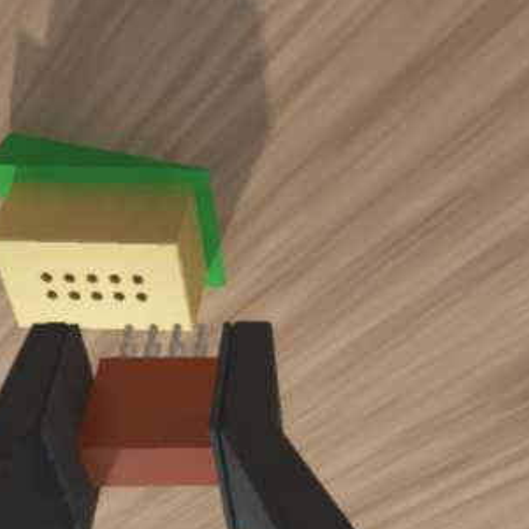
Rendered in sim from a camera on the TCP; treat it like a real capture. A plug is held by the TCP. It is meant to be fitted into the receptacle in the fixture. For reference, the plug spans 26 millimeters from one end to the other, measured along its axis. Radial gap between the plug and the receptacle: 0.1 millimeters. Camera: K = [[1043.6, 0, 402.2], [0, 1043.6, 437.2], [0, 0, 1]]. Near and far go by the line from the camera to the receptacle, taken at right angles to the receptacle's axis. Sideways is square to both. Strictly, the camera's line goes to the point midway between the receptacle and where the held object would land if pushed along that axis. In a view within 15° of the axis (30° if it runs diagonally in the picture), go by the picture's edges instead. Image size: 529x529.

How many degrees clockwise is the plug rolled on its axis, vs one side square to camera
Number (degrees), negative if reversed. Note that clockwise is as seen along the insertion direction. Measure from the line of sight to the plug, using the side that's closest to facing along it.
-16
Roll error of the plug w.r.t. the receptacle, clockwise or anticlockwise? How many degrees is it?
0 degrees
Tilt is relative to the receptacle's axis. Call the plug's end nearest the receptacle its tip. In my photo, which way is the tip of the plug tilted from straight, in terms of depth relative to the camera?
Away from the camera
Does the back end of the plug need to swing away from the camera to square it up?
Yes
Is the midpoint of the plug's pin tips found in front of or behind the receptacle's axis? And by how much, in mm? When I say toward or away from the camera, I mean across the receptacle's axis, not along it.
6.2 mm in front
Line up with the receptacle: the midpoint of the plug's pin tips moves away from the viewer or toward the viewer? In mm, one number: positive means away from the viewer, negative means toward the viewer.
6.2
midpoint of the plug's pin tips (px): (179, 335)
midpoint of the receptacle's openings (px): (94, 287)
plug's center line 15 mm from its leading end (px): (165, 408)
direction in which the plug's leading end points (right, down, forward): [-0.02, -0.73, 0.68]
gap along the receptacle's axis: 11.2 mm
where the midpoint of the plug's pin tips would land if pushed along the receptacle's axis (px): (191, 286)
